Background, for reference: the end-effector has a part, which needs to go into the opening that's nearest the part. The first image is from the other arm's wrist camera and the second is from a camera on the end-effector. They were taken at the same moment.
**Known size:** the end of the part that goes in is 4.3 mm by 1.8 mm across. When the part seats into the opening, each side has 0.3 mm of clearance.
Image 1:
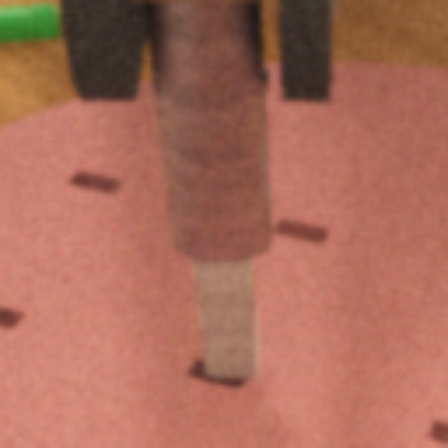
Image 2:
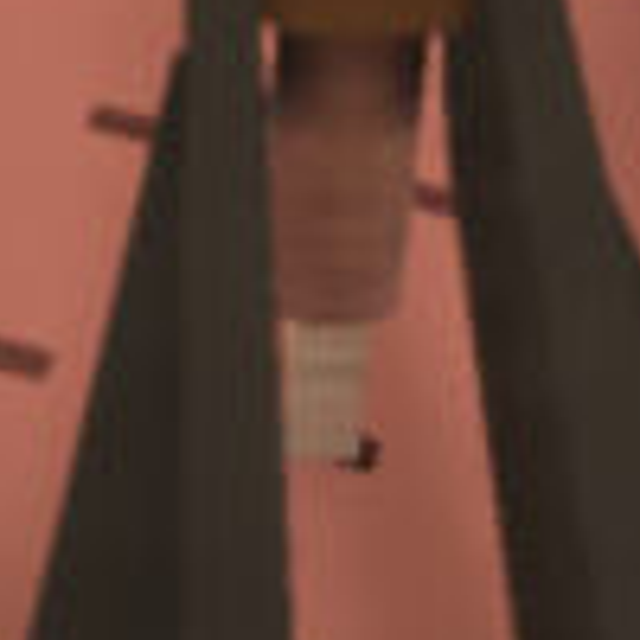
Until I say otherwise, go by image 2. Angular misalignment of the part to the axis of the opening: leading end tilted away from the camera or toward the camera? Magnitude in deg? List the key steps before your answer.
If it were straight, the part would be seen about 33° from end-on
It's seen about 36° from end-on
Its tail end leans 36 - 33 = 3° away from the camera, so its leading end points toward the camera
So: toward, 3°

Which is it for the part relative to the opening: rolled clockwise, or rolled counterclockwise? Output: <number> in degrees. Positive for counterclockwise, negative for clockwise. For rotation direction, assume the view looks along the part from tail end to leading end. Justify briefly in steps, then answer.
Across its leading end, its midline runs from (280, 449) to (355, 449)
Matched to the opening, that would run from (282, 440) to (354, 459)
So it's rolled about 19° counterclockwise
So: +19

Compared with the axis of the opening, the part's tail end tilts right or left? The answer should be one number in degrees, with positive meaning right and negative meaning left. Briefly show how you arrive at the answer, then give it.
Leading end at (318, 449)
30 mm back along its center line: (349, 70)
If it were straight, that would be at (338, 99)
The difference has a component of 9.6 px right
At about 21.22 px/mm, that's 9.6 / 21.22 = 0.5 mm
Its tail end leans asin(0.5 / 30) = 1° that way, so its leading end points left
So: +1

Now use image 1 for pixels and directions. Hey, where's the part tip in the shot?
(232, 369)

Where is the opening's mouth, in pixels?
(218, 373)

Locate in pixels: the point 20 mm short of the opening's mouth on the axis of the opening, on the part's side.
(207, 165)

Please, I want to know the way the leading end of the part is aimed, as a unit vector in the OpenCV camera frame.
[-0.01, 0.63, 0.78]

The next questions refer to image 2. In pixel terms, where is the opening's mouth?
(337, 446)

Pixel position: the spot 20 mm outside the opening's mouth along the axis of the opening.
(352, 229)

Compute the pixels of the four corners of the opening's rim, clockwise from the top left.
(303, 419), (382, 441), (372, 474), (291, 452)

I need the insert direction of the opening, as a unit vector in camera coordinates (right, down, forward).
[0.02, 0.69, 0.72]

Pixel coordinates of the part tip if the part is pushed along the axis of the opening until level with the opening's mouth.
(318, 451)

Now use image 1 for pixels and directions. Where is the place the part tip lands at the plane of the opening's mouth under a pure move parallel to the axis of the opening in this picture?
(232, 371)
